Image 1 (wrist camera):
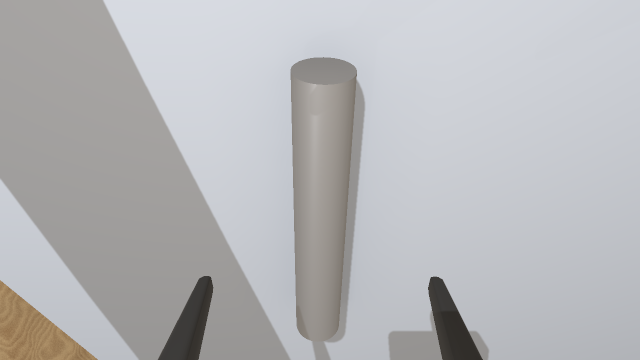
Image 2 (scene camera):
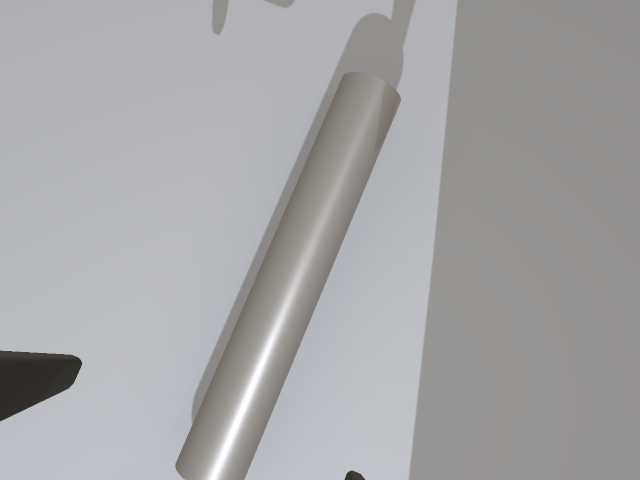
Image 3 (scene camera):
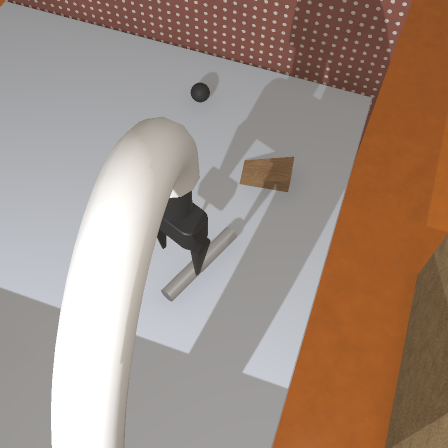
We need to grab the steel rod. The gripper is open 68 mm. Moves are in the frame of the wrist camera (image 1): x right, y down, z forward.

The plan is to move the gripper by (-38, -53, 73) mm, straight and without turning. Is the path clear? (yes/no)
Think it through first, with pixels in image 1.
Path of the gripper's tip: (320, 282) to (240, 137)
Height above the table: 87 mm to -3 mm
After 70 mm, a finger hits the steel rod at (338, 164).
Answer: no
